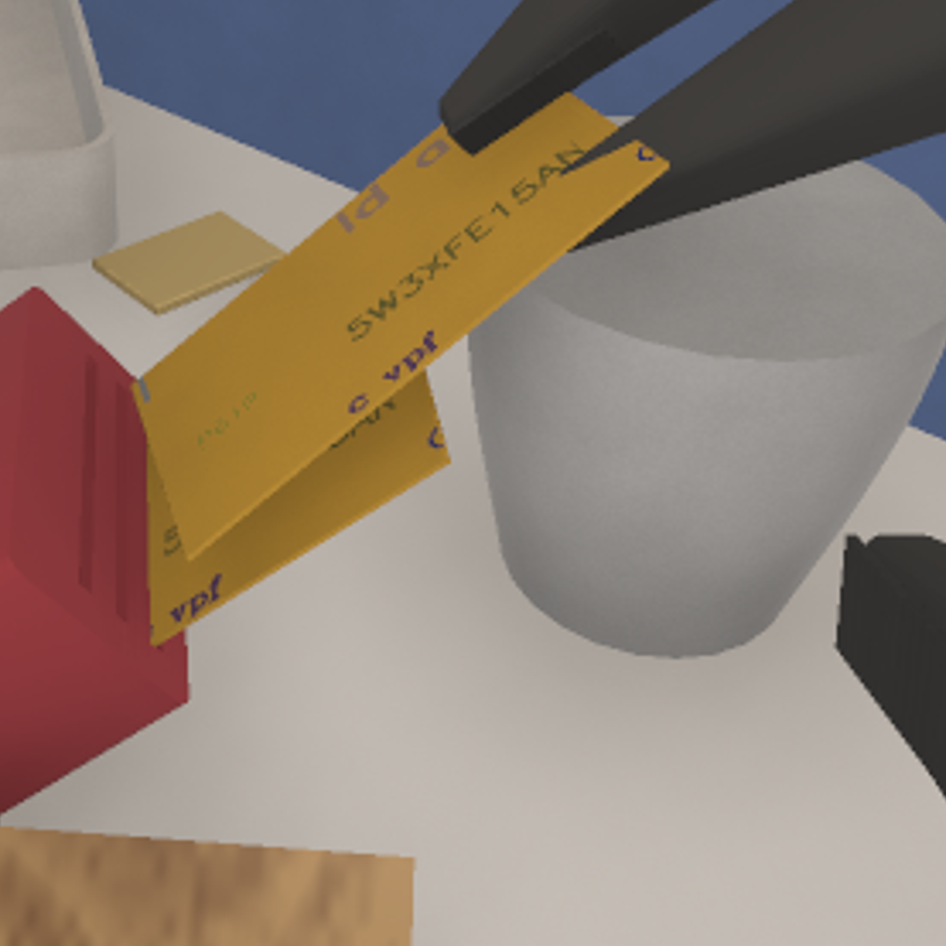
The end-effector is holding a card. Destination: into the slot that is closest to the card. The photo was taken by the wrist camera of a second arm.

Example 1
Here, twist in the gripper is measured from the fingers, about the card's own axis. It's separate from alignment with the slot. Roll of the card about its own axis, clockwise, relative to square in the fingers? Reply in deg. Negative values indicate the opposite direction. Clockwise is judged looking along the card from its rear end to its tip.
32

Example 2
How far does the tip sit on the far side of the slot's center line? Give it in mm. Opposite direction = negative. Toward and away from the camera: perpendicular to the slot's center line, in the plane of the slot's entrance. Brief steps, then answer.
Tip at (156, 465), slot at (121, 491)
Gap along the axis ≈ 7.4 mm
Pushed straight in, it lands at (120, 489)
Its miss has a component of 0.2 px to the near side
Scale that way ≈ 2.69 px/mm
Offset = 0.2 / 2.69 = 0.1 mm
Answer: -0.1

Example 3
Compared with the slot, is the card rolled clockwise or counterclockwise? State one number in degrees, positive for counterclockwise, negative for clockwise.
-2

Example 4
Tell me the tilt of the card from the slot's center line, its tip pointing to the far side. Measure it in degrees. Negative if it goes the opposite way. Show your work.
If it were straight, the card would be seen about 67° from end-on
It's seen about 77° from end-on
Its rear end leans 77 - 67 = 10° to the far side, so its tip points to the near side
Answer: -10

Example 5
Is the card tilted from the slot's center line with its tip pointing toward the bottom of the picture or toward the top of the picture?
down

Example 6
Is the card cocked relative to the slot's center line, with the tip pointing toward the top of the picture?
no
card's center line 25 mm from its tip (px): (279, 363)
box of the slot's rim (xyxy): [115, 380, 128, 624]
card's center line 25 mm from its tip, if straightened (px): (284, 380)
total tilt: 12°
